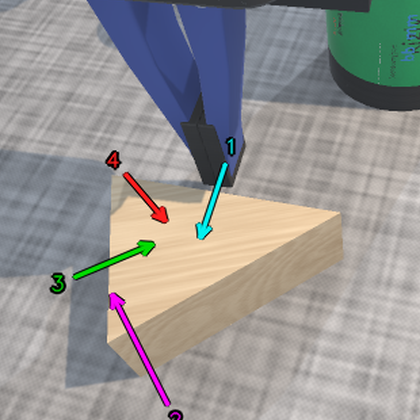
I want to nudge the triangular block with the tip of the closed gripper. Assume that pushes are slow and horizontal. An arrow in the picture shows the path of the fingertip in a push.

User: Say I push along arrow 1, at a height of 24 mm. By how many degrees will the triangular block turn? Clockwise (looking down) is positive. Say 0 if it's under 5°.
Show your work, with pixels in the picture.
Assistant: The push goes from (225, 164) to (200, 236).
In the picture, it goes mostly down.
The center of mass is at (199, 261). Projected to the push's height, it's at (193, 249).
The push's line passes through the center of mass.
Pushing down, through the center of mass, slides it with almost no turn.
Answer: 0
